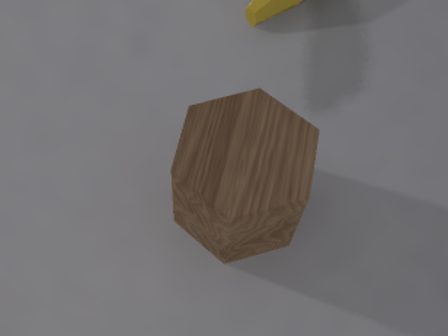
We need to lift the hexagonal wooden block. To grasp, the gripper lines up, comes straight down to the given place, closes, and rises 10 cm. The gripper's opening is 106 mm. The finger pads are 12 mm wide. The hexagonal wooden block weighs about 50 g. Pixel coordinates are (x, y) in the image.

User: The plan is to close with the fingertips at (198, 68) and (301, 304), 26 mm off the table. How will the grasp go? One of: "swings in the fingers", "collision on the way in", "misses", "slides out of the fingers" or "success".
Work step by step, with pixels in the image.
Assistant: Way in: clear.
The fingers overlap it by 17 mm from their tips.
Width at the pads: 47 mm
Once gripped, the pads press on it head-on.
Weight: about 50 g
Center of mass: (241, 178), 1 mm horizontally from the middle of where it's gripped
The pads can hold that.
Answer: success
